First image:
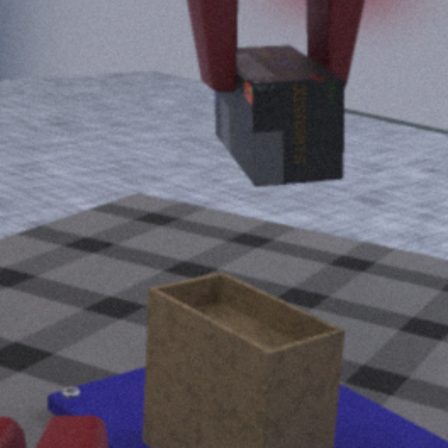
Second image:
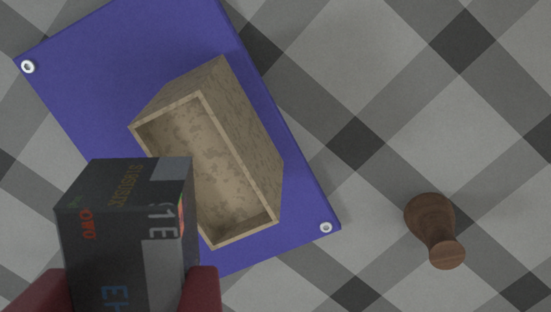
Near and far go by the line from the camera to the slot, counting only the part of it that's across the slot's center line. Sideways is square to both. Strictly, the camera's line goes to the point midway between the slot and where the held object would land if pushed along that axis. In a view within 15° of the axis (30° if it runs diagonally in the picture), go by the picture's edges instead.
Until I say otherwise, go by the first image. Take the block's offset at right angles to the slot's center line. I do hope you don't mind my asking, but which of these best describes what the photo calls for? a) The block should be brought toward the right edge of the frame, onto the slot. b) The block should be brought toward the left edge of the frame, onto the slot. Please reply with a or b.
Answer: b

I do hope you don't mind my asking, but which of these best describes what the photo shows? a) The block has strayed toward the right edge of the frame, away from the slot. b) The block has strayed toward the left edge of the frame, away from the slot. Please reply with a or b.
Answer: a

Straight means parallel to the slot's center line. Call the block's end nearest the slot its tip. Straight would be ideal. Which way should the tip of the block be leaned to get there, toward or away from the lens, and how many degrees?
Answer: Toward the lens, 4°

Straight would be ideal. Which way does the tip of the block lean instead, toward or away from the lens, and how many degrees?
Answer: Away from the lens, 4°

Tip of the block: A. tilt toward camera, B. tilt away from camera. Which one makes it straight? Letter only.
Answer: A

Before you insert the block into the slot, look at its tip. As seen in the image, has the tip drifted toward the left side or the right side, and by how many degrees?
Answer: The right side, 5 degrees

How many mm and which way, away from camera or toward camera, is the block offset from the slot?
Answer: 1 mm toward the camera.

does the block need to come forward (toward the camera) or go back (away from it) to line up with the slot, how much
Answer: back, 1 mm

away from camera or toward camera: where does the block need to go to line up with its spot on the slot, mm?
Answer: away from camera, 1 mm
